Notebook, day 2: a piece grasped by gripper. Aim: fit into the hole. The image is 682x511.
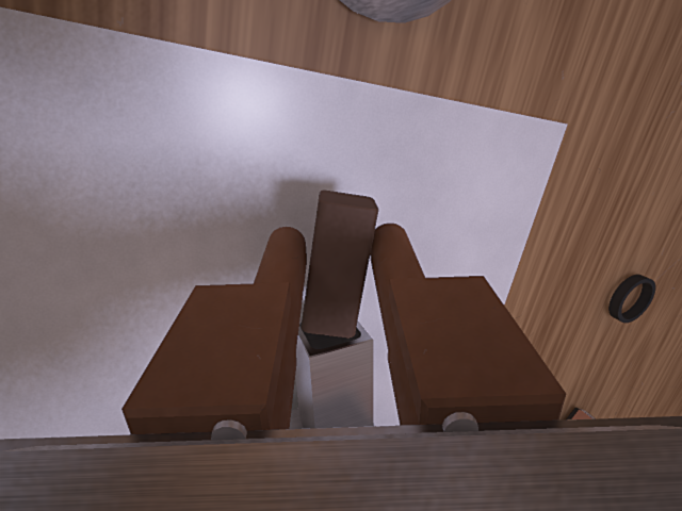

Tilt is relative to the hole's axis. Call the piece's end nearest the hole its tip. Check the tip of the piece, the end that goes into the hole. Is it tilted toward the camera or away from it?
Toward the camera

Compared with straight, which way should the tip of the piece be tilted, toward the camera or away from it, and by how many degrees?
Away from the camera, 5°

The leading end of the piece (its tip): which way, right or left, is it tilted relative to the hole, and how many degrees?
Left, 11°

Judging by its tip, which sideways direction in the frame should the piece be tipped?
Right

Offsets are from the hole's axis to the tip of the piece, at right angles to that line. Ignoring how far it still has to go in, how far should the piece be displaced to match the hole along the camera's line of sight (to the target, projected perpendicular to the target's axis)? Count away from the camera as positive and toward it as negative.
+4.3 mm

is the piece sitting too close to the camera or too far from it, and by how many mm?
too close to the camera, 4.3 mm

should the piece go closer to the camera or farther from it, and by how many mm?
farther from the camera, 4.3 mm

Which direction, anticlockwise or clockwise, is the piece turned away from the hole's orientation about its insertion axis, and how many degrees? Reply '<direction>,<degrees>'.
clockwise,21

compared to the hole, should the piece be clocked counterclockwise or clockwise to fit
counterclockwise

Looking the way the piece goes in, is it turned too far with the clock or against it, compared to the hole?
With it
